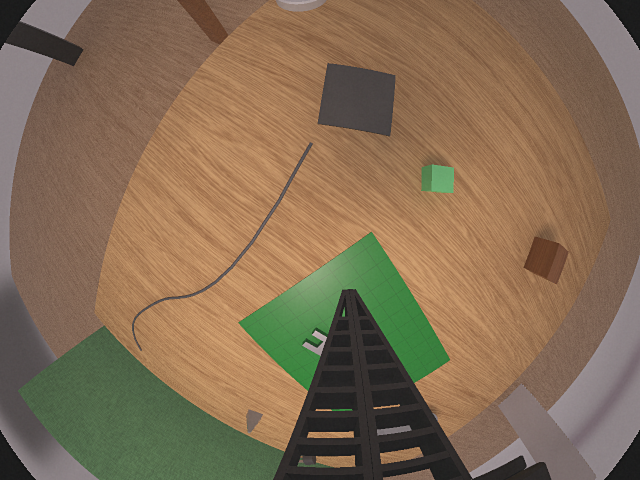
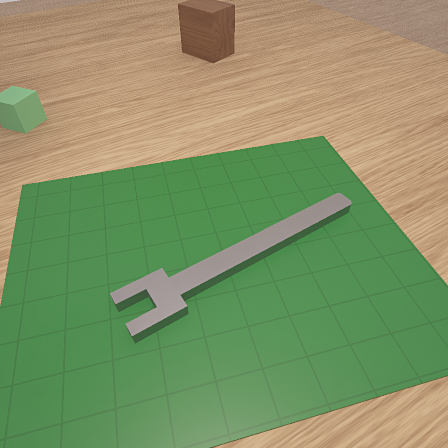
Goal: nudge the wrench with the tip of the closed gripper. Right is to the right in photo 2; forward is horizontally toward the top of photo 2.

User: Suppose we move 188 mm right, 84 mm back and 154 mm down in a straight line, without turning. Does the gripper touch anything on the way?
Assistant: No.
